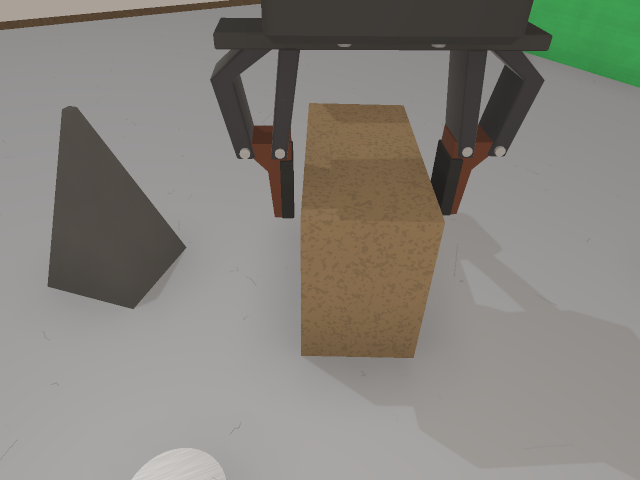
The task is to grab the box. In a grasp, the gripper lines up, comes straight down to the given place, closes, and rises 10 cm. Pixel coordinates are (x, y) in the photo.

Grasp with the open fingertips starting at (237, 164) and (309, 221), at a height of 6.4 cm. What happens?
A finger hits the box on the way in.
